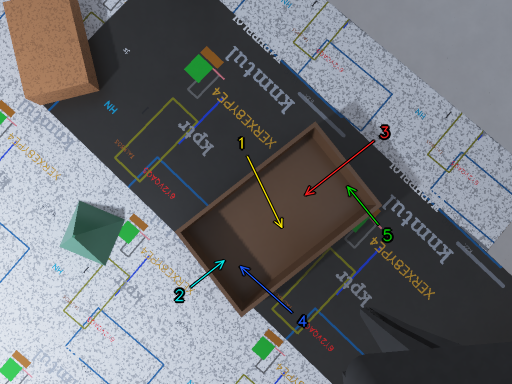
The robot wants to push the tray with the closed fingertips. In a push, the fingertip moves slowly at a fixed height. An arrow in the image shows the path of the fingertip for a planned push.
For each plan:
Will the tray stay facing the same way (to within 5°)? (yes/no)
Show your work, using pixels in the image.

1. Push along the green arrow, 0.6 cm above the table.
Center of mass: (277, 217)
Path: (378, 224) to (347, 187)
Looking along the push, its line passes 7.9 cm right of the center of mass.
Pushing on the right turns it counterclockwise.
Answer: no
